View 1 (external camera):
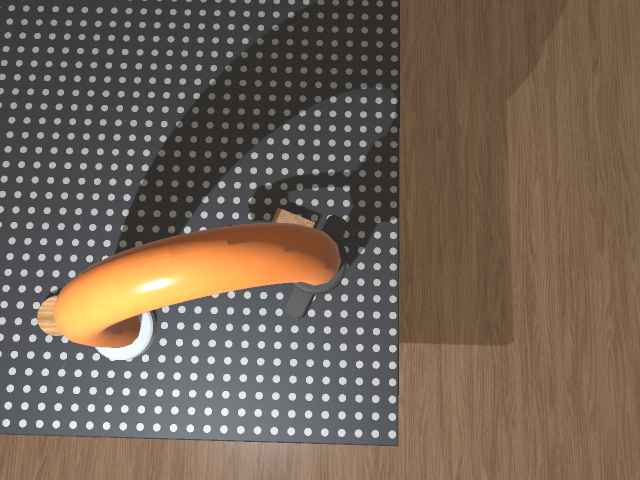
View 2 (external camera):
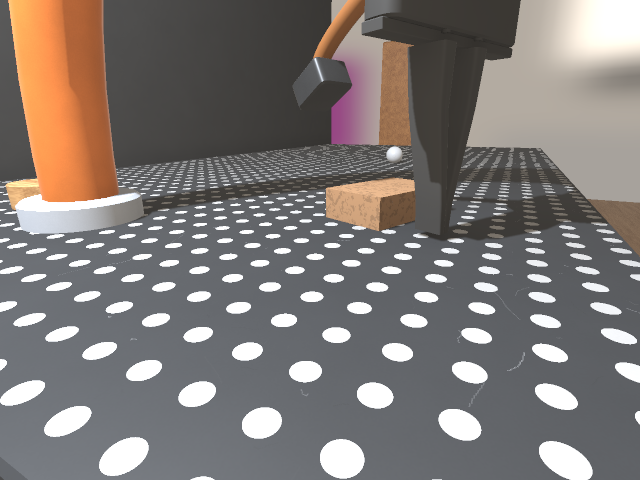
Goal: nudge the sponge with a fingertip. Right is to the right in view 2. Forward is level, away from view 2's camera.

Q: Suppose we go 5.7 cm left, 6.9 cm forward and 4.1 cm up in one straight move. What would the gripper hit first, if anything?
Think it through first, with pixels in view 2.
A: Path of the gripper's tip: (431, 230) to (344, 162)
Height above the table: 0.5 cm to 4.6 cm
After 2.7 cm, a finger hits the sponge at (390, 195).
Answer: The sponge
